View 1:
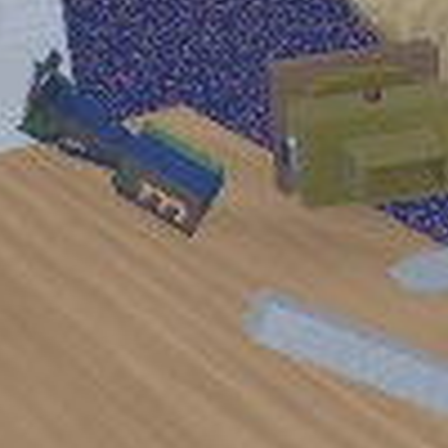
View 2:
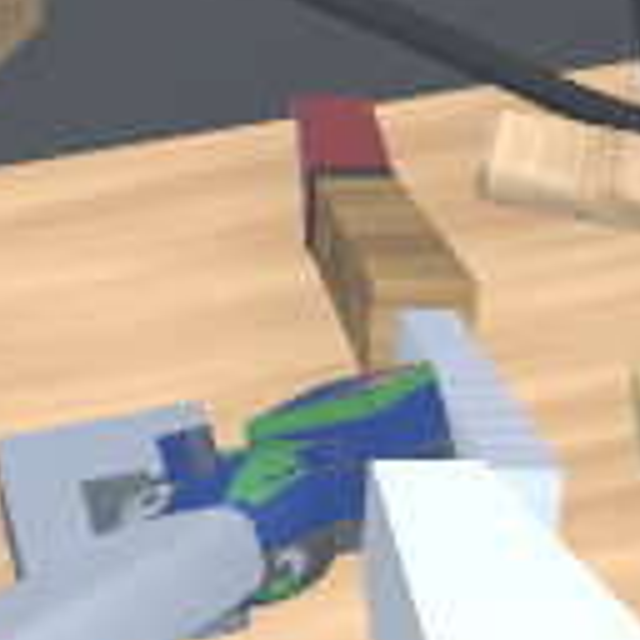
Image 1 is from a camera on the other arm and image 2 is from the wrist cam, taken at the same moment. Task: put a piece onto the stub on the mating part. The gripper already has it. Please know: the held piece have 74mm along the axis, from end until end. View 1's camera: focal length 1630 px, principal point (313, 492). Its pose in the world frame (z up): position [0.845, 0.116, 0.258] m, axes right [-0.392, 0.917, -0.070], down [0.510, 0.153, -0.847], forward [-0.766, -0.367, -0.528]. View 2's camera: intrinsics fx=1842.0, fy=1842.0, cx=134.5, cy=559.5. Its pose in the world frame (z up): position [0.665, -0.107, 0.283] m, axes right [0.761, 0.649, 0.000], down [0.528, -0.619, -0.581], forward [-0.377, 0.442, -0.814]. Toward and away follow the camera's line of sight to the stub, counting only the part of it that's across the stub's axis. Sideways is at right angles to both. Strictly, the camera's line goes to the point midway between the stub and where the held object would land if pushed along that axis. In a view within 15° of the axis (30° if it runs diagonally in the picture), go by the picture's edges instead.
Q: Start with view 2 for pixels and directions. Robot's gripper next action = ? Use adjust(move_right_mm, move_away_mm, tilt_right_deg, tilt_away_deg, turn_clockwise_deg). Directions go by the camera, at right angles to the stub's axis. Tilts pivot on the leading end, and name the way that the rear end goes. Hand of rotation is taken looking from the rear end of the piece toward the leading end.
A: adjust(8.1, 16.6, 24, 17, 19)
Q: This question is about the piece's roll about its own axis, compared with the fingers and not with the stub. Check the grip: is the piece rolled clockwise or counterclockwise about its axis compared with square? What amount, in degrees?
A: Counterclockwise, 18.6°
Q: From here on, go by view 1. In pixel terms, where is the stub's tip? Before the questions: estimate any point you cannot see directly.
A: (257, 313)
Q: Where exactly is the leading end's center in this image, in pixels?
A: (207, 203)
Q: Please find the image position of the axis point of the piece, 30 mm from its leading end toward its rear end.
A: (56, 112)
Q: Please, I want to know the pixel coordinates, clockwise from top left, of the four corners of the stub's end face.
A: (261, 285), (273, 302), (253, 340), (242, 323)
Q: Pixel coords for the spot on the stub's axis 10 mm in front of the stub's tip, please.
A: (206, 292)
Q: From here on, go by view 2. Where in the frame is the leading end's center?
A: (389, 435)
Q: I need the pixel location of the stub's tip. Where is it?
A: (522, 505)
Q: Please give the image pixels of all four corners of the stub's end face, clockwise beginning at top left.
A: (488, 470), (563, 470), (557, 540), (483, 540)
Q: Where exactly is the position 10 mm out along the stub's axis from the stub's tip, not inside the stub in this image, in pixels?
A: (544, 541)
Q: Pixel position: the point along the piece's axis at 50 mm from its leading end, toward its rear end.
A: (114, 603)
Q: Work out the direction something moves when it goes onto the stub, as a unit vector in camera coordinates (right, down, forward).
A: [0.00, -0.36, 0.93]
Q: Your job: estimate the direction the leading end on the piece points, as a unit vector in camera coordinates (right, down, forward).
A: [0.49, -0.28, 0.82]
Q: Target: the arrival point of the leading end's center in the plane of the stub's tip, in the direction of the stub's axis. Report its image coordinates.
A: (374, 401)
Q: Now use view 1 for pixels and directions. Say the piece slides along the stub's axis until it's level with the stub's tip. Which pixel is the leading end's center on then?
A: (261, 226)
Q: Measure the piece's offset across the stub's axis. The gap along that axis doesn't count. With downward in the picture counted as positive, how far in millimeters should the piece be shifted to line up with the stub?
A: +14.0 mm
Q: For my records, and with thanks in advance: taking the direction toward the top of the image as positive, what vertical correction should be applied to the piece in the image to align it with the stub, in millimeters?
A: -14.0 mm
